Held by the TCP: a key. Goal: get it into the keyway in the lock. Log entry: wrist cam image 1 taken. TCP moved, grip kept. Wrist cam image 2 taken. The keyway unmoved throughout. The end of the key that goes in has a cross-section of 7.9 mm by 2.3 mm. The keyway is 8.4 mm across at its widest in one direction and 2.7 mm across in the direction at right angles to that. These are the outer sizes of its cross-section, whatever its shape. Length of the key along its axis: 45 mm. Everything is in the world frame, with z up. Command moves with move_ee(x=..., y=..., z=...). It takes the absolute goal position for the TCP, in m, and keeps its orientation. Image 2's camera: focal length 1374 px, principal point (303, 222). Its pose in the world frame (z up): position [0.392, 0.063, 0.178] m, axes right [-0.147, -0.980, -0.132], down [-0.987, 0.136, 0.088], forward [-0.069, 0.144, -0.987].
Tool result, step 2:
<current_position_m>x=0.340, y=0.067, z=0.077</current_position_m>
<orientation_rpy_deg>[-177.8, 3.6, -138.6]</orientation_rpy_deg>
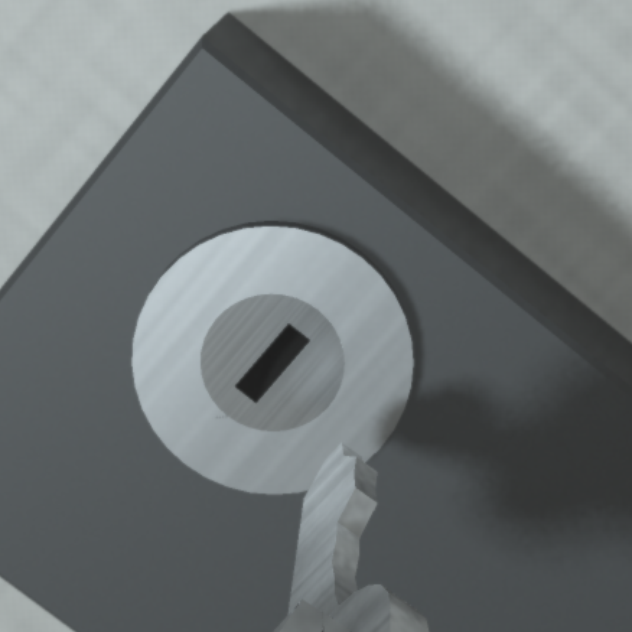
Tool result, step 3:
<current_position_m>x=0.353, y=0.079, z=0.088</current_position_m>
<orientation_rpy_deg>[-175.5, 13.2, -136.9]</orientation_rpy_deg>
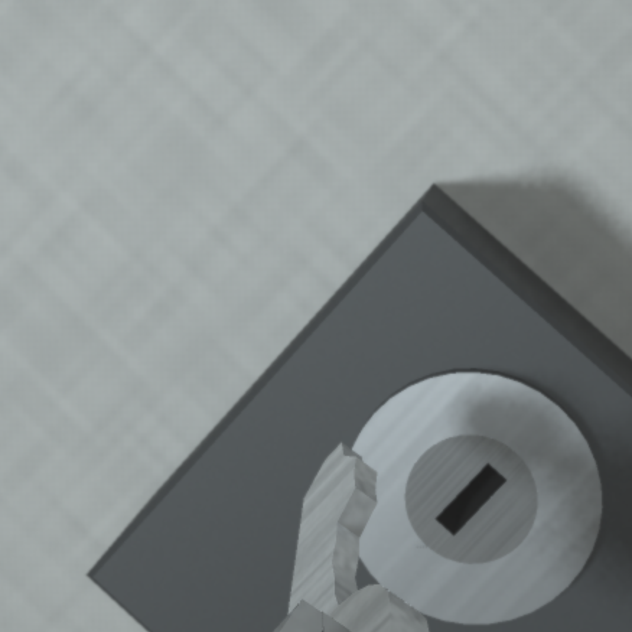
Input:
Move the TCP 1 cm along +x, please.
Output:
move_ee(x=0.363, y=0.079, z=0.088)
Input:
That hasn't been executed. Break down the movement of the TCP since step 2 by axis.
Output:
x=0.013, y=0.012, z=0.011
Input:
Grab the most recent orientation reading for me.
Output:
[-175.5, 13.2, -136.9]
